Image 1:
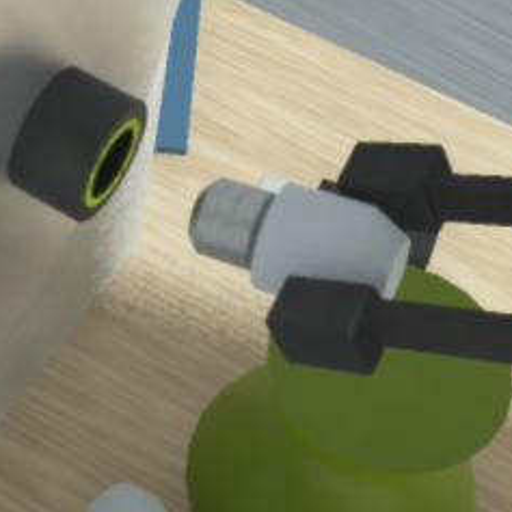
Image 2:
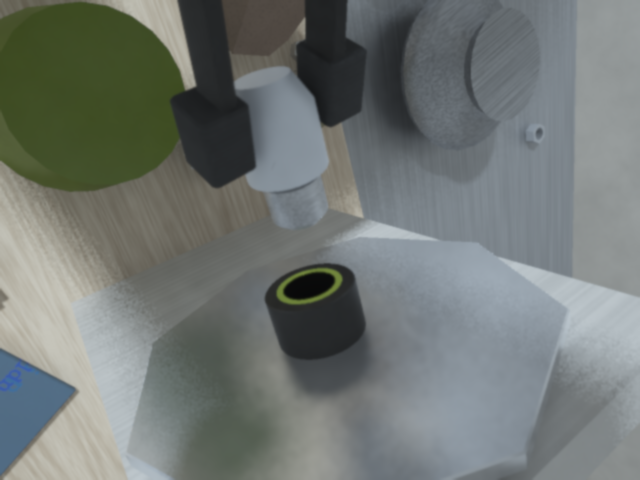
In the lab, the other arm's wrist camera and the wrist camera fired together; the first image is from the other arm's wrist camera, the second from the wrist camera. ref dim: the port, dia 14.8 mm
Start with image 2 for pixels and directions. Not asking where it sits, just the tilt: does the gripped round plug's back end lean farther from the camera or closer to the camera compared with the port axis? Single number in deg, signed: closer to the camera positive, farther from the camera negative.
11

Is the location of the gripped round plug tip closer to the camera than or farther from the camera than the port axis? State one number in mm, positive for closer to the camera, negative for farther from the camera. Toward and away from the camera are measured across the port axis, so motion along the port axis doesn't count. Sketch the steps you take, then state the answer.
Image 2: tip at (302, 218), port at (309, 285)
Image 1: tip at (200, 212), port at (112, 163)
Let g be the gap along the axis, d the offset away from image 2's camera, and s the offset to the right in image 2
s ≈ 2.9 mm
In image 2 it looks 16.7 mm out along the axis: 0.88 g + 0.47 d - 0.01 s = 16.7
In image 1 it looks 0.2 mm across the axis (down is positive): 0.85 d + 0.53 s = 0.2
Solving: g = 19.9 mm, d = -1.6 mm
Answer: 1.6

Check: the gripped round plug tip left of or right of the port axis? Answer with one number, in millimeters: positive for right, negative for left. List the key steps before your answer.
Tip at (302, 218), port at (309, 285)
Gap along the axis ≈ 19.7 mm
Pushed straight in, it lands at (320, 284)
Its miss has a component of 10.8 px right
Scale that way ≈ 3.7 px/mm
Offset = 10.8 / 3.7 = 2.9 mm
Answer: 2.9
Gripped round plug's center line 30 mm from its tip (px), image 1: (361, 263)
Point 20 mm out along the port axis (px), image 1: (205, 213)
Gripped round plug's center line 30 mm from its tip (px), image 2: (268, 104)
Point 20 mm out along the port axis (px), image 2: (290, 218)
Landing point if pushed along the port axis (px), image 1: (107, 162)

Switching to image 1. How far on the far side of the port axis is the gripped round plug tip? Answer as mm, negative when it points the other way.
-3.3
